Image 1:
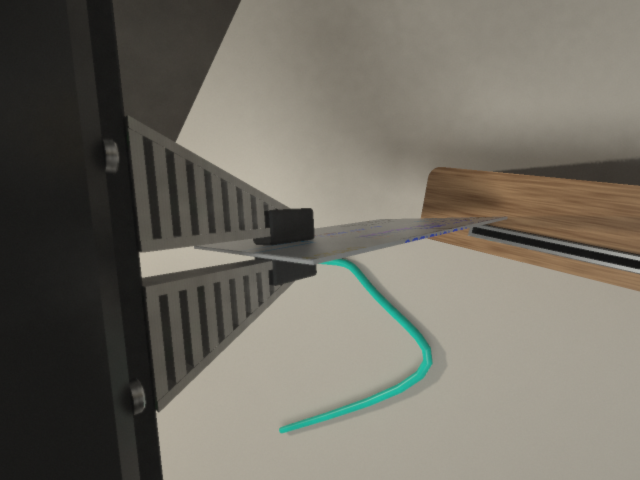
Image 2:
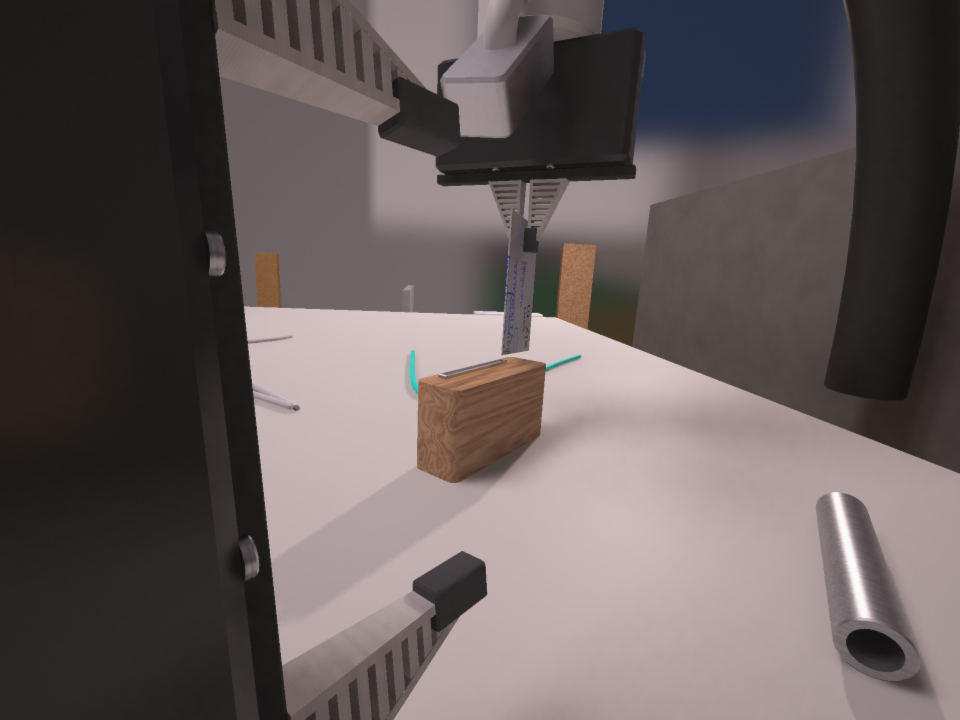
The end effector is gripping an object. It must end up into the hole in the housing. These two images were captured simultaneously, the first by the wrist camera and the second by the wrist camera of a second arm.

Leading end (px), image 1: (434,219)
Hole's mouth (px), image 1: (560,248)
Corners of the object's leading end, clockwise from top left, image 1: (382,219), (503,216), (503,219), (382,221)
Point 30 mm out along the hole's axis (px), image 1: (542,262)
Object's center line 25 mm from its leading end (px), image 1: (396,225)
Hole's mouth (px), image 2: (475,366)
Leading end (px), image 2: (516,352)
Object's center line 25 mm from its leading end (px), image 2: (519,314)
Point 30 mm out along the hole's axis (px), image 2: (478,315)
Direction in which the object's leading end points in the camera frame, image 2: [-0.06, 0.99, 0.11]
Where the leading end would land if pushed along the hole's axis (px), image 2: (516,357)
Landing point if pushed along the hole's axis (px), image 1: (437,218)
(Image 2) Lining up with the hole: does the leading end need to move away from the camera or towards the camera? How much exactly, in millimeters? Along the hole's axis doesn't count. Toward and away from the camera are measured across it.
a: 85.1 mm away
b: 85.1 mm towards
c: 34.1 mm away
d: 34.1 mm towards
d
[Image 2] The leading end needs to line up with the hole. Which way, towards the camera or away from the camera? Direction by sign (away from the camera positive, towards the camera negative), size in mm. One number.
-34.1
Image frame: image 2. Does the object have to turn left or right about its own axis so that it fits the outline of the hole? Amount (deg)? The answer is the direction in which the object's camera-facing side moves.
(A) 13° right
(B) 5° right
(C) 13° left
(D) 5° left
C
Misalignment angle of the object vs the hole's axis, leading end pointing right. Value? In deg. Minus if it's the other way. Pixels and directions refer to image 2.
0
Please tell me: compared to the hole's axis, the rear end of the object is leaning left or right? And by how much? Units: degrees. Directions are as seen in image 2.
0°
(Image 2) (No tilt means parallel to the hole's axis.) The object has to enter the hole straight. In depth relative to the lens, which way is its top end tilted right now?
Away from the lens
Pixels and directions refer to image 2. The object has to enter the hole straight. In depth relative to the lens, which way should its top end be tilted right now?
Toward the lens
